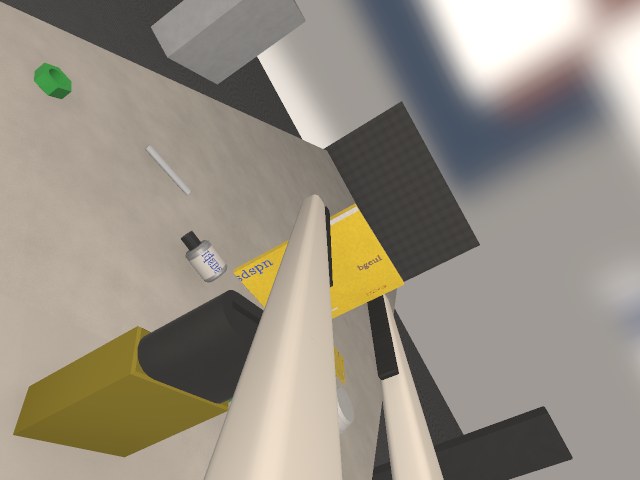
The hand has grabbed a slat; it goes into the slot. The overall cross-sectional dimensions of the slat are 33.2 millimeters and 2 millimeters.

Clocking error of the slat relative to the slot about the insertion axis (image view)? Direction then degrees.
CW 16 deg

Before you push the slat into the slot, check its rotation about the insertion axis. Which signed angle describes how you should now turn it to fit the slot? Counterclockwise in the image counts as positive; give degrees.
+16°

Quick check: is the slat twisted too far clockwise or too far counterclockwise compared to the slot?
clockwise

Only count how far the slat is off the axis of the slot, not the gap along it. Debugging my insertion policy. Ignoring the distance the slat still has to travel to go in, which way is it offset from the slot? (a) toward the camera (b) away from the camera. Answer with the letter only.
a

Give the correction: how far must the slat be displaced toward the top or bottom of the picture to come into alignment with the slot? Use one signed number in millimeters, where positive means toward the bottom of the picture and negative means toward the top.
+5 mm

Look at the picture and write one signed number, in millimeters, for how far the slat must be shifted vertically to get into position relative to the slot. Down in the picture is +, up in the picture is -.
+5 mm
